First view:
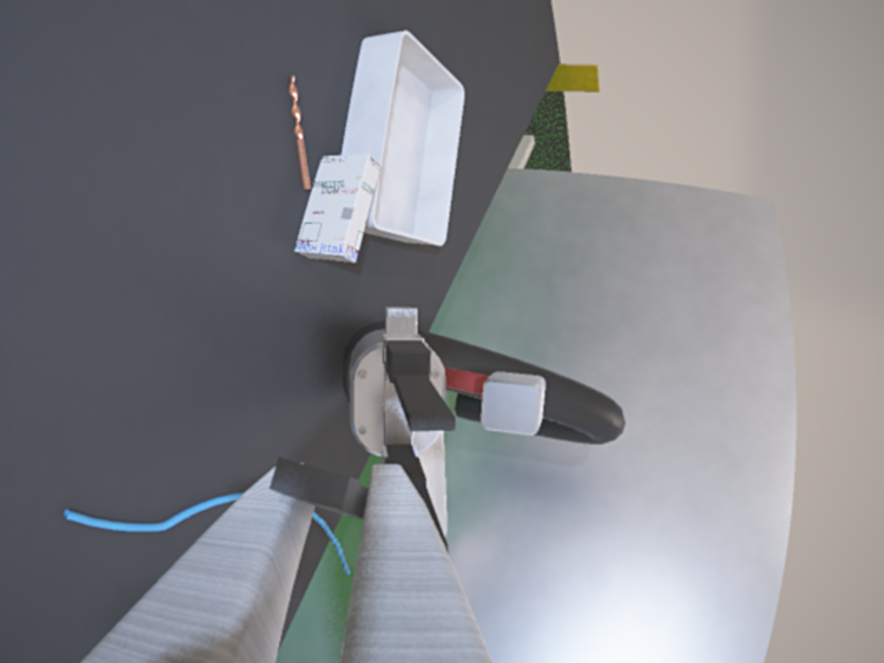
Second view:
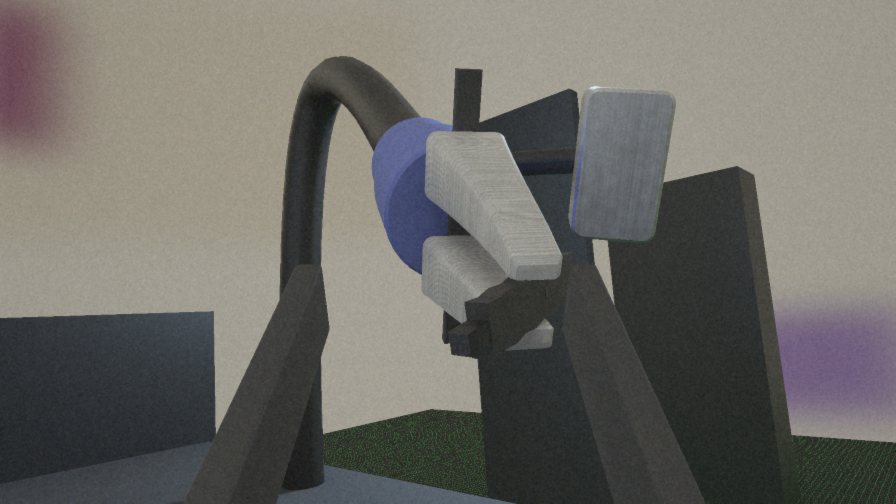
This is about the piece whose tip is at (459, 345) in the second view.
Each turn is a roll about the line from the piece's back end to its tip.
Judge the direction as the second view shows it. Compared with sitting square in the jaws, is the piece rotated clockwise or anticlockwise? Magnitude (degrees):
13.5 degrees anticlockwise
